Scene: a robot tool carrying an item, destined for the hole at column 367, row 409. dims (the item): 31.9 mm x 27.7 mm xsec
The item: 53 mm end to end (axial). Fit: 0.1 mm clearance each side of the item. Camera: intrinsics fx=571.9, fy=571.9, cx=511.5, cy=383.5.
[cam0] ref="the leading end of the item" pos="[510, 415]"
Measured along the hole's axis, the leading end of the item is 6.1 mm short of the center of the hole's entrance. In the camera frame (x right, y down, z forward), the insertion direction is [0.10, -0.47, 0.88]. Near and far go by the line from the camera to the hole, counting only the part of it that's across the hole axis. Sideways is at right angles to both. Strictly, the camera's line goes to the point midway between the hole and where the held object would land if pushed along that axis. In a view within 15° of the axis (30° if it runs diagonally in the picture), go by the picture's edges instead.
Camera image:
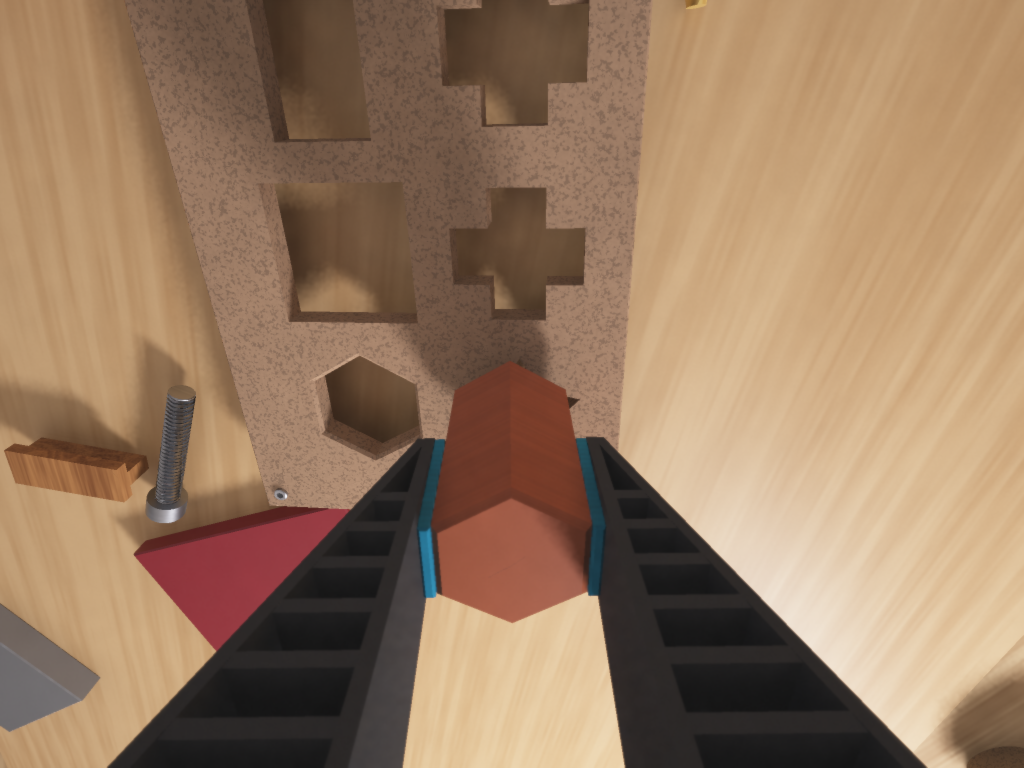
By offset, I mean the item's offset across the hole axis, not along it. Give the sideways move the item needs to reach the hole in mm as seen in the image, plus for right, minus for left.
-36 mm
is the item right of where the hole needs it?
yes
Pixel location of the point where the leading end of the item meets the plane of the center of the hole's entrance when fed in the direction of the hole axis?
[512, 403]
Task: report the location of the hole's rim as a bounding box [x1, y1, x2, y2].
[314, 360, 418, 454]
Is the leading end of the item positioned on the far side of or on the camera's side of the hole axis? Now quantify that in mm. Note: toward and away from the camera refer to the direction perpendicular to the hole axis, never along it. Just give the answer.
20 mm to the camera's side
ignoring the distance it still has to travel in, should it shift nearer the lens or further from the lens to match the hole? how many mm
further from the lens, 20 mm
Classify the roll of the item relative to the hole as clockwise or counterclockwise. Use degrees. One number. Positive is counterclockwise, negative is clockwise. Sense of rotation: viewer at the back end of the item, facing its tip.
-1
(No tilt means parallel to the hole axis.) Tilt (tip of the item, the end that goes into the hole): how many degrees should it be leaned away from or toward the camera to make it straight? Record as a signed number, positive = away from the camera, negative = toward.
-4°
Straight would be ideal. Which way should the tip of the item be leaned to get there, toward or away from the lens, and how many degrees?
Toward the lens, 4°
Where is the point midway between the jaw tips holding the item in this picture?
[510, 469]
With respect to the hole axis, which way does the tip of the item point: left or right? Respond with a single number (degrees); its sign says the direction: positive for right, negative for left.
-5
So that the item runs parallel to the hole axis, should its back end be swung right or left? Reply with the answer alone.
Left
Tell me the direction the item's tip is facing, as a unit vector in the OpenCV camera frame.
[-0.01, -0.45, 0.89]
